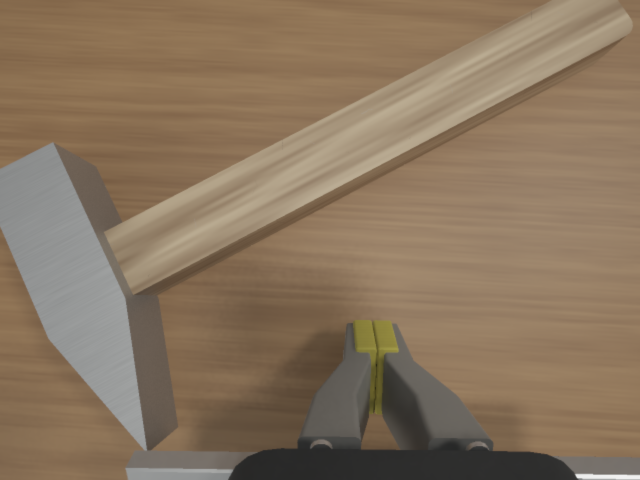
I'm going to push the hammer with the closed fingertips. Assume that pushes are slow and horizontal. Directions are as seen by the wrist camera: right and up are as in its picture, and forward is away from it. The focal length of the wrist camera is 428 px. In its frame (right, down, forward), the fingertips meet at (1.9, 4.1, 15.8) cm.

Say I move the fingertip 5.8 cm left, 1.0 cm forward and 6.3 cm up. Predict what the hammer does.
It slides, and turns counterclockwise by about 30° (seen from above).

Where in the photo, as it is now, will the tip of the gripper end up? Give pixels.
(219, 182)

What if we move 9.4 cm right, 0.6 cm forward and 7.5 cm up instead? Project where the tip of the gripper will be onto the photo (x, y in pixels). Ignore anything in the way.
(613, 152)

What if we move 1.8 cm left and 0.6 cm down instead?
(321, 366)

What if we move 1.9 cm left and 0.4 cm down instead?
(318, 361)

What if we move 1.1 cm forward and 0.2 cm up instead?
(367, 337)
